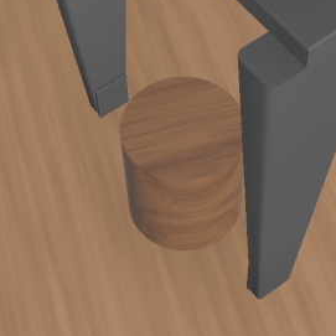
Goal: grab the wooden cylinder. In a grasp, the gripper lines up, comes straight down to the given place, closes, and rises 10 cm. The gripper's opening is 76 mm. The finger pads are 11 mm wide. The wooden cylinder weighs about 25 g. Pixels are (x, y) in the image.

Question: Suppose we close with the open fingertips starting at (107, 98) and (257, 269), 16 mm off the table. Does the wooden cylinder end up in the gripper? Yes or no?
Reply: Yes
